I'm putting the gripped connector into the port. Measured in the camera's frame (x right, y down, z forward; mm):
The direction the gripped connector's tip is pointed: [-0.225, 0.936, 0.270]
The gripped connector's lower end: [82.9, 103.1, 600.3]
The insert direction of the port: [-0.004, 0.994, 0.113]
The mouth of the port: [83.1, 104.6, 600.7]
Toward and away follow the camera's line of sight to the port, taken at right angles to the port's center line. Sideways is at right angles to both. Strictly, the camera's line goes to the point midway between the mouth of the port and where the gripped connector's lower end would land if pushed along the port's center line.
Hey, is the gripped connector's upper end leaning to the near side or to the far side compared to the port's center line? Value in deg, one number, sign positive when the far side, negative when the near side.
-8

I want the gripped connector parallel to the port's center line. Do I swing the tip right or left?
Right

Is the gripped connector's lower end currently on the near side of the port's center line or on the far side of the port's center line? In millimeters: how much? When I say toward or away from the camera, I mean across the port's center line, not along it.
Near side, 0.2 mm
